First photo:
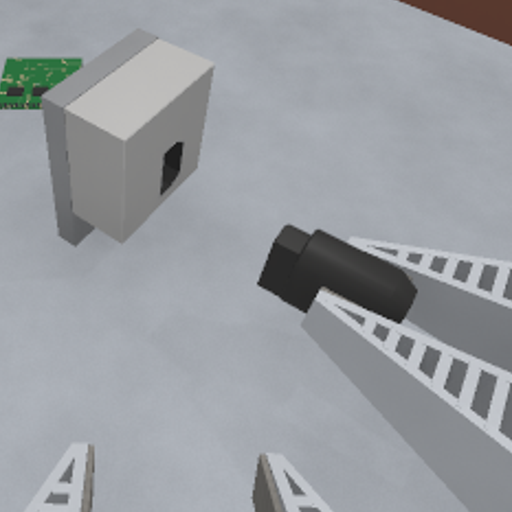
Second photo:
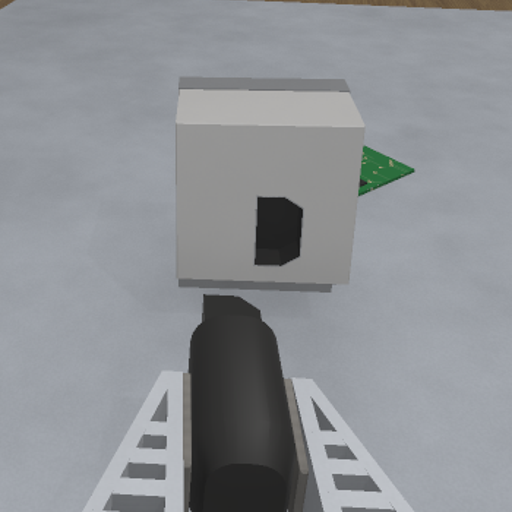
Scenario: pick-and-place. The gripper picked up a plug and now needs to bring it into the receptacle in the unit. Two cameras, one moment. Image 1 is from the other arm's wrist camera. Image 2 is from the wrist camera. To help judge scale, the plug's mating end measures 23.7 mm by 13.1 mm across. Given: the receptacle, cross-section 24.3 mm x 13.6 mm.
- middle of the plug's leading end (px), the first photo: (273, 251)
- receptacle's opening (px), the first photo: (171, 166)
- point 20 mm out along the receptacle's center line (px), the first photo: (215, 190)
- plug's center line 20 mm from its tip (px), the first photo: (330, 281)
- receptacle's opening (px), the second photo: (278, 232)
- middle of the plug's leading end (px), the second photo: (228, 337)
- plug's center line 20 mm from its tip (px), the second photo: (234, 407)
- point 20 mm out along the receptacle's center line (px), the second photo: (285, 273)
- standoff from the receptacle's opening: 51.8 mm
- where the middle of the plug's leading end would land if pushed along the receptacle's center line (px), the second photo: (224, 214)
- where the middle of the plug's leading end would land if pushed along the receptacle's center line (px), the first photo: (147, 180)
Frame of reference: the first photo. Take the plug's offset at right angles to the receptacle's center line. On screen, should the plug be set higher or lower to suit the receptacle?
higher
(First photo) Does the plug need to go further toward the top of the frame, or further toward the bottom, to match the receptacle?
Further toward the top
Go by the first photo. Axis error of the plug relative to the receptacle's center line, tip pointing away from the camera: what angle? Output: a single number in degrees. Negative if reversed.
-1
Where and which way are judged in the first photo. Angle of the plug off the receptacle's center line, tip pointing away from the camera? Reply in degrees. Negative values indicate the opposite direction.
-1
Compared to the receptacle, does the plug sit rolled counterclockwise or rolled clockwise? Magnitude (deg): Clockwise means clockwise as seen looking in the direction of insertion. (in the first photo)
3 deg clockwise
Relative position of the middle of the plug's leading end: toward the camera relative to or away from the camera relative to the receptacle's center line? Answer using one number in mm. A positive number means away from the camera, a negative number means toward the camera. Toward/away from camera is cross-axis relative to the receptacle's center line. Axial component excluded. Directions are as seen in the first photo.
-14.8
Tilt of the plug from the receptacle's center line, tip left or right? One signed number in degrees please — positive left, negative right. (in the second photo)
2
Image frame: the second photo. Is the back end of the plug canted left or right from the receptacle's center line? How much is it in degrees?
2 deg right
